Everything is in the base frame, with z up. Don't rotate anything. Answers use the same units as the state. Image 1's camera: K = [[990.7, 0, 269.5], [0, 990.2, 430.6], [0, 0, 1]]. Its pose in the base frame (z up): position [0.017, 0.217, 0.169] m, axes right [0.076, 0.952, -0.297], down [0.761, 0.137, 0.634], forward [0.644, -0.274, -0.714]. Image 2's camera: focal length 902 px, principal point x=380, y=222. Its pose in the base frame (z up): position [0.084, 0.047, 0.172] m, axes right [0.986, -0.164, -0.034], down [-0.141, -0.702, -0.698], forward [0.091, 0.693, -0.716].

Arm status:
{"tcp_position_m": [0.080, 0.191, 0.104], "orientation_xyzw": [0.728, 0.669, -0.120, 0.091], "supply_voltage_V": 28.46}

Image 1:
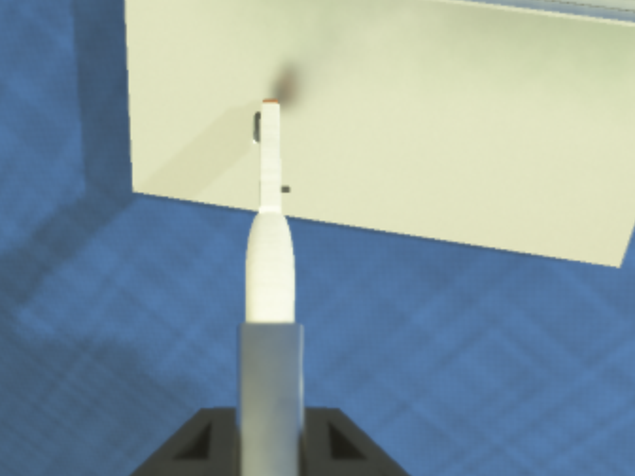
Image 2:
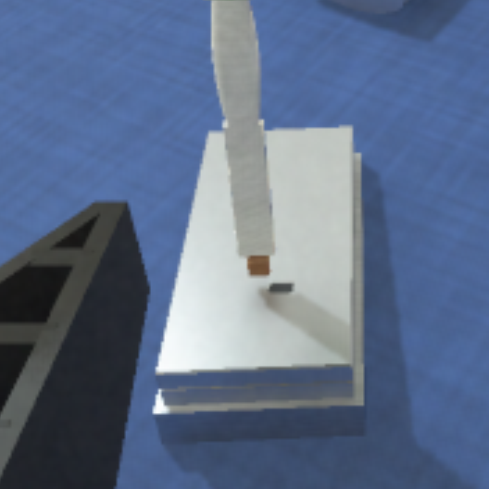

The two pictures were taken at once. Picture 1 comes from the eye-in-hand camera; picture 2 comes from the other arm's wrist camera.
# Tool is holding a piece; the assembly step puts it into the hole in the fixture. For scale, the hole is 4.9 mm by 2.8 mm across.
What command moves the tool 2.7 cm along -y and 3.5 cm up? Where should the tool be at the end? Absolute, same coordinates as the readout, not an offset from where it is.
[0.080, 0.164, 0.139]

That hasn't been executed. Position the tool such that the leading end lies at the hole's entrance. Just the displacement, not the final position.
[0.004, -0.002, -0.003]

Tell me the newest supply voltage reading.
28.46 V
